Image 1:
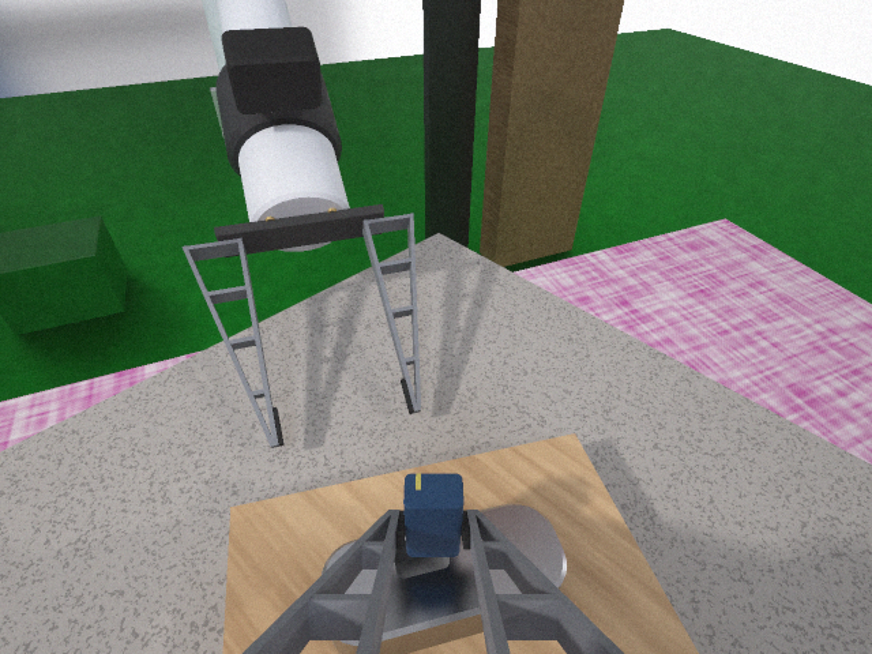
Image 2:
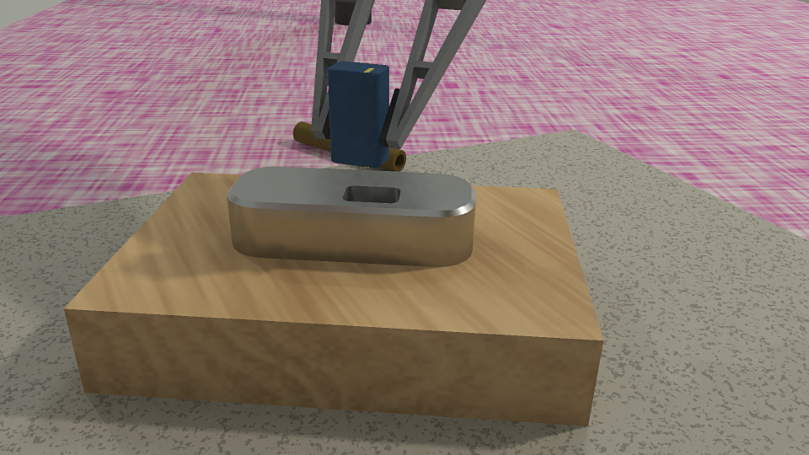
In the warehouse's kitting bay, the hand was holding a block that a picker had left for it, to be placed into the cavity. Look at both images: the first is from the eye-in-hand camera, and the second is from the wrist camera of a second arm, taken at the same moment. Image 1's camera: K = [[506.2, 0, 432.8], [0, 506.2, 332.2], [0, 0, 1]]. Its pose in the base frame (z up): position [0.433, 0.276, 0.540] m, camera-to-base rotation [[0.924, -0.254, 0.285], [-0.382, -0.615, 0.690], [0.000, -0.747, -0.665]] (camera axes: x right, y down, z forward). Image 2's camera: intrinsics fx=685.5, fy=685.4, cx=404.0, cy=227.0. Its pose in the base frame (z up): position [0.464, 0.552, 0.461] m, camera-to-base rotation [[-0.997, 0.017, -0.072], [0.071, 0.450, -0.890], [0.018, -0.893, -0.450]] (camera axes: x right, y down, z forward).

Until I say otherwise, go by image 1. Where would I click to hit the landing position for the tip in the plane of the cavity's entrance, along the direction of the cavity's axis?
(433, 556)

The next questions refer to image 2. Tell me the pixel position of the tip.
(360, 159)

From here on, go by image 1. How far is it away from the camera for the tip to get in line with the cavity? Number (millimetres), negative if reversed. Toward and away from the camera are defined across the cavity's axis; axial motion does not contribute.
1

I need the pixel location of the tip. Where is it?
(433, 540)

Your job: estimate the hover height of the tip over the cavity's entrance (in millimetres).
11

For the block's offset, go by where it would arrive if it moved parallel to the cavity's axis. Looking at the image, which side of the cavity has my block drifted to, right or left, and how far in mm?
Right, 4 mm

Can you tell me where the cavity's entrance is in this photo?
(420, 554)

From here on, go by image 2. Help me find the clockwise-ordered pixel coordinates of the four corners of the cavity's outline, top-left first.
(347, 185), (401, 187), (398, 203), (341, 201)

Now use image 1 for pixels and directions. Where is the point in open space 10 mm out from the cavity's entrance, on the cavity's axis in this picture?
(420, 540)

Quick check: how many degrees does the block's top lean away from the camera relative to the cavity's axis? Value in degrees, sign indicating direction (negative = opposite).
0

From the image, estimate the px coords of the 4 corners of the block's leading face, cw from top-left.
(407, 523), (458, 523), (459, 557), (406, 557)

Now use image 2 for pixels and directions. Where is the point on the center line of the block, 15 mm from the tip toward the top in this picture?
(359, 114)

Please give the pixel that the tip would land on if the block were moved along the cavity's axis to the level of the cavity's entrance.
(360, 192)

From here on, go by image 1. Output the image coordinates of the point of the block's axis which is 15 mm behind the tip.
(433, 516)

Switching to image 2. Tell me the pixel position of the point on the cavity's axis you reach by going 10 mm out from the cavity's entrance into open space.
(371, 165)

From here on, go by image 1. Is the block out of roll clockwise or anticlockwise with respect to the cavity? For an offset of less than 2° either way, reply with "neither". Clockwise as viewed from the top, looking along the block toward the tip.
Clockwise

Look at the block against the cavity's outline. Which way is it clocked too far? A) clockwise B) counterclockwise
A

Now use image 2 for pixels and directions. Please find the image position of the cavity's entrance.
(371, 194)

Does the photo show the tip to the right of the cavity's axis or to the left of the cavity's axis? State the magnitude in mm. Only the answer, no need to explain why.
4 mm left

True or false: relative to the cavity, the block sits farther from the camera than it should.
True

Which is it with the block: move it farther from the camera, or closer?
Move it closer to the camera, 2 mm.
